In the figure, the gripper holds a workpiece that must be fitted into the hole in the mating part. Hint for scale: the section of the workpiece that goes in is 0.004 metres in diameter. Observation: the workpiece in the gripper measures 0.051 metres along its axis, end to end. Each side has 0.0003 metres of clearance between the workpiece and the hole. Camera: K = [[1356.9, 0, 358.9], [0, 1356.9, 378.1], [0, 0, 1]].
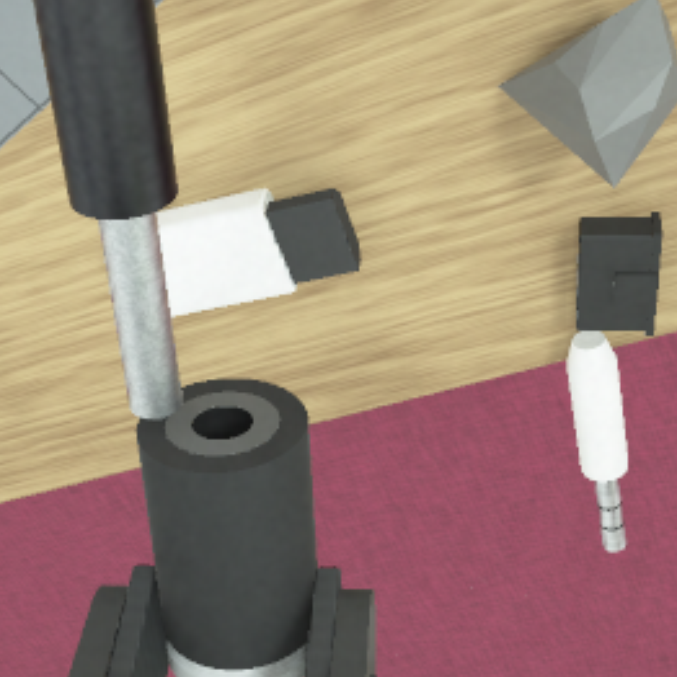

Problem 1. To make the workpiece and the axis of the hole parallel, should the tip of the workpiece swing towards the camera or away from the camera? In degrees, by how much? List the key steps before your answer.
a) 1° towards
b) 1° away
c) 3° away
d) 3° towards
Tip at [157, 409]
20 mm back along its center line: [119, 167]
If it were straight, that would be at [124, 160]
The difference has a component of 5.9 px towards the camera
At about 5.66 px/mm, that's 5.9 / 5.66 = 1.0 mm
Its rear end leans asin(1.0 / 20) = 3° that way, so its tip points away from the camera
Answer: d
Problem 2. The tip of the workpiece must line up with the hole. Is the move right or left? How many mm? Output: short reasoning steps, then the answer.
Tip at [157, 409], hole at [222, 423]
Gap along the axis ≈ 1.1 mm
Pushed straight in, it lands at [158, 421]
Its miss has a component of 63.1 px left
Scale that way ≈ 13.37 px/mm
Offset = 63.1 / 13.37 = 4.7 mm
Answer: 4.7 mm right
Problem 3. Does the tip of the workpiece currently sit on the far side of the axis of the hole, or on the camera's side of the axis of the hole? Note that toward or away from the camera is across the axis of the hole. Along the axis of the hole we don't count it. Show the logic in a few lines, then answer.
Tip at [157, 409], hole at [222, 423]
Gap along the axis ≈ 1.1 mm
Pushed straight in, it lands at [158, 421]
Its miss has a component of 9.4 px away from the camera
Scale that way ≈ 7.2 px/mm
Offset = 9.4 / 7.2 = 1.3 mm
Answer: far side
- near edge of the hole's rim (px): [225, 440]
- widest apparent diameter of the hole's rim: 62 px
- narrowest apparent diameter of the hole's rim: 33 px
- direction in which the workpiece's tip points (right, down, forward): [0.04, 0.82, 0.57]
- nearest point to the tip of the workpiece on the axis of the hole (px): [221, 411]
